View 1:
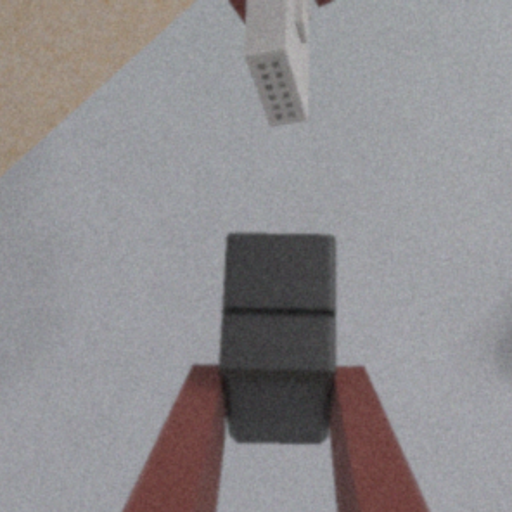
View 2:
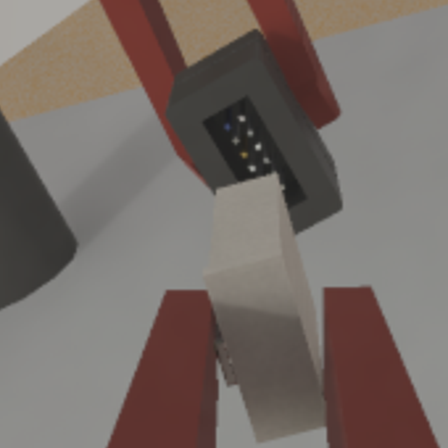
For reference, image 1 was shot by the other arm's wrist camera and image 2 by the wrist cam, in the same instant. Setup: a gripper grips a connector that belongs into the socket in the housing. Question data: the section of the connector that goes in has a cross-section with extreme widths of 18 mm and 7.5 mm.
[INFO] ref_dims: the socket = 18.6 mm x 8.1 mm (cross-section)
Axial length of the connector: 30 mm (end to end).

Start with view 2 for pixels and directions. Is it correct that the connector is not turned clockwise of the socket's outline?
No
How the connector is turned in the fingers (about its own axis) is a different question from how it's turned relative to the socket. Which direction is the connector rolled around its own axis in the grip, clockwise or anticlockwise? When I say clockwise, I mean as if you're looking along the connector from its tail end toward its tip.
Anticlockwise
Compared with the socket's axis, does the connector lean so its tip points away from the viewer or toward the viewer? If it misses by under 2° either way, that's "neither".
neither
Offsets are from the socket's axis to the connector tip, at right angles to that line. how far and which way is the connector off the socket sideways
1.4 mm right
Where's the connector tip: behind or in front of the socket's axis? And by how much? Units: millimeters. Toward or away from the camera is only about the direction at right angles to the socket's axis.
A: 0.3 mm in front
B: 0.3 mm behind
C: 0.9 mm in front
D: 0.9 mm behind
C
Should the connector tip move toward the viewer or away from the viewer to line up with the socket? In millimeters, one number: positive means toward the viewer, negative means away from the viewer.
-0.9
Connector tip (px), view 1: (277,91)
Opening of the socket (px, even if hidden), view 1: (281,281)
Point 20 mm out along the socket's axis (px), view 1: (283,183)
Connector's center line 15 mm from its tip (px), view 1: (279,31)
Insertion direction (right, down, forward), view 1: [-0.02, 0.92, -0.39]
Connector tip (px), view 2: (266,248)
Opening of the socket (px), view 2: (255,160)
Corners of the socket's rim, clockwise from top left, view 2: (201,121), (247,95), (308,198), (262,223)
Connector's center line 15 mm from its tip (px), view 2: (267,296)
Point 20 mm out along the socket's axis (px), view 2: (255,202)
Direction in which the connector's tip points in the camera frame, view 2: [-0.01, -0.42, 0.91]
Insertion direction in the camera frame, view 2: [-0.01, -0.42, 0.91]
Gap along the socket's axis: 40.8 mm
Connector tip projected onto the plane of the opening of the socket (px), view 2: (264,154)
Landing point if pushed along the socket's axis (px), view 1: (271,281)
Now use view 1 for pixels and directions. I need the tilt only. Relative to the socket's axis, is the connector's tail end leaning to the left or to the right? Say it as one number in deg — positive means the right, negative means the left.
0
